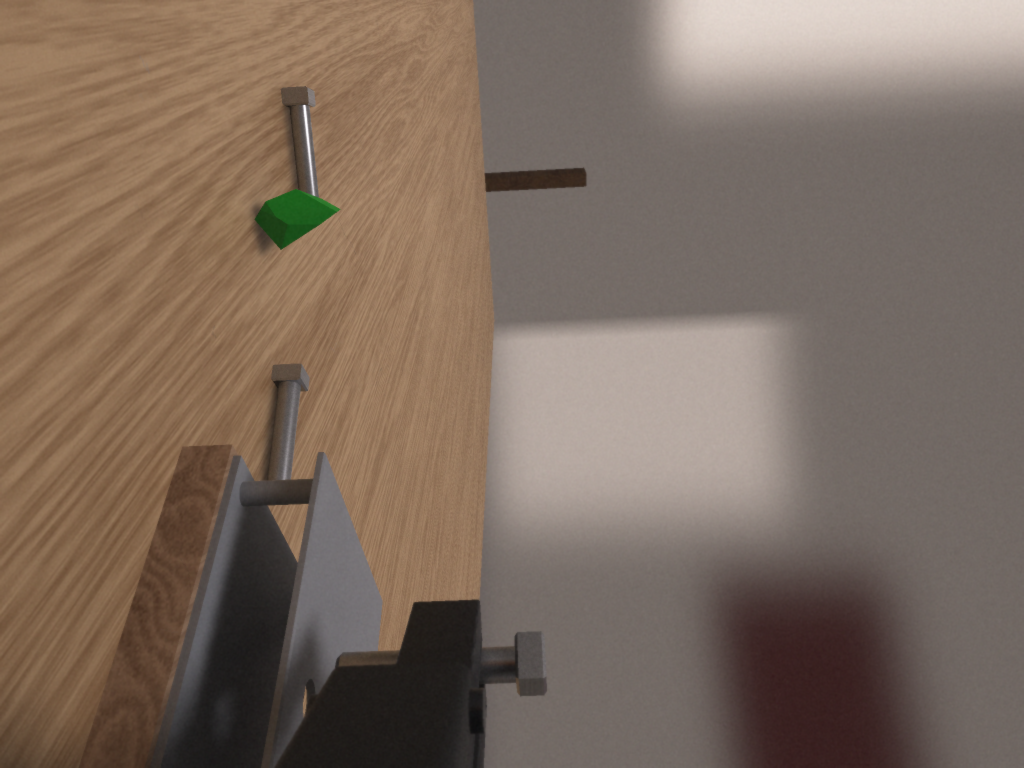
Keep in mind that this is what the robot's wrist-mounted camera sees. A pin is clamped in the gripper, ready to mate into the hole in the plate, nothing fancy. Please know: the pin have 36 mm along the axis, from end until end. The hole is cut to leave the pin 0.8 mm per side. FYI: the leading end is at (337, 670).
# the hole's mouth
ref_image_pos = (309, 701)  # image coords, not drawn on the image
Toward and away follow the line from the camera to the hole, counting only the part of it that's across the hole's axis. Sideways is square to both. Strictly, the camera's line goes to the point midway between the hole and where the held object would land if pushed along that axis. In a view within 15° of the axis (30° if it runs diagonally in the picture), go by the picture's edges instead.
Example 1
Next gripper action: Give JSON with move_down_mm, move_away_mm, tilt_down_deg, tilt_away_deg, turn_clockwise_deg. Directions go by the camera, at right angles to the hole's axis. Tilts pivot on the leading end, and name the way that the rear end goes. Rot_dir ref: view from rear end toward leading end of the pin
{"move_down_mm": 4.9, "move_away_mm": 4.9, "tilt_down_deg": 0, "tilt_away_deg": 0, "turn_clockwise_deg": 0}

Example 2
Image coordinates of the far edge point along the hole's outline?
(315, 701)

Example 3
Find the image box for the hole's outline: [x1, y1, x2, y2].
[303, 678, 315, 725]

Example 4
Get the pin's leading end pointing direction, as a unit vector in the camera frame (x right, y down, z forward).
[-1.00, 0.05, 0.03]

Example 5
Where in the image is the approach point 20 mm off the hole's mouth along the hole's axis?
(422, 698)

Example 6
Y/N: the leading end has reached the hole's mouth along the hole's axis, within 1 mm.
no

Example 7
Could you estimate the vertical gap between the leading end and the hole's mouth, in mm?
6

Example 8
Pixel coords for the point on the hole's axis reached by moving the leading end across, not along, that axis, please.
(343, 700)

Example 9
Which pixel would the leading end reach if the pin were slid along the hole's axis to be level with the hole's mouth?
(303, 671)
